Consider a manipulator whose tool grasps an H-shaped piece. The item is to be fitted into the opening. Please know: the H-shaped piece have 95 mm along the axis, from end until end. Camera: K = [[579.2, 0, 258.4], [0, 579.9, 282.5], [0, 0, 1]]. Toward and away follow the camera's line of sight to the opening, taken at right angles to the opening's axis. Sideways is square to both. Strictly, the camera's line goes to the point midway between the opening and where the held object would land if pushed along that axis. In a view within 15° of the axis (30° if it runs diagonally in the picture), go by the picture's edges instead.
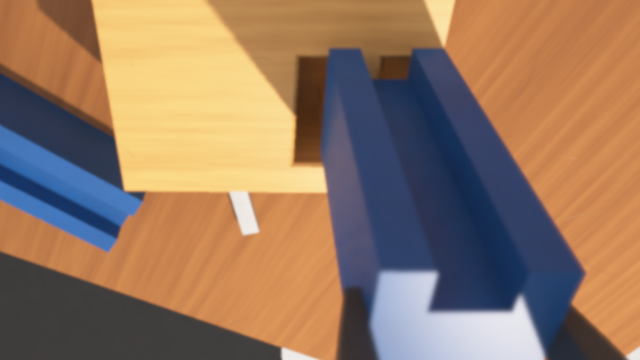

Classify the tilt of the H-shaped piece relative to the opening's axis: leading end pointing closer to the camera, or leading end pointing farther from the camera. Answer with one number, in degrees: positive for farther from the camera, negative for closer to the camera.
0
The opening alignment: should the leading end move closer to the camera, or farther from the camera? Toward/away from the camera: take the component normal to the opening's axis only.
farther
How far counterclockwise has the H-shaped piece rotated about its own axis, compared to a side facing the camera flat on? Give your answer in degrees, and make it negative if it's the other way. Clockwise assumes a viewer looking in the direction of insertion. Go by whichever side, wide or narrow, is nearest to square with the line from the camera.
-25
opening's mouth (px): (352, 115)
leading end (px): (378, 103)
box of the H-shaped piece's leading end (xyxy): [320, 47, 443, 151]
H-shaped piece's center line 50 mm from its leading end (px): (410, 197)
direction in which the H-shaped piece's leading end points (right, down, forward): [0.00, -0.67, 0.74]
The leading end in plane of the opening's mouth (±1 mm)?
yes
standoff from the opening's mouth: 0.3 mm
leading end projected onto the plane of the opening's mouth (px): (378, 102)
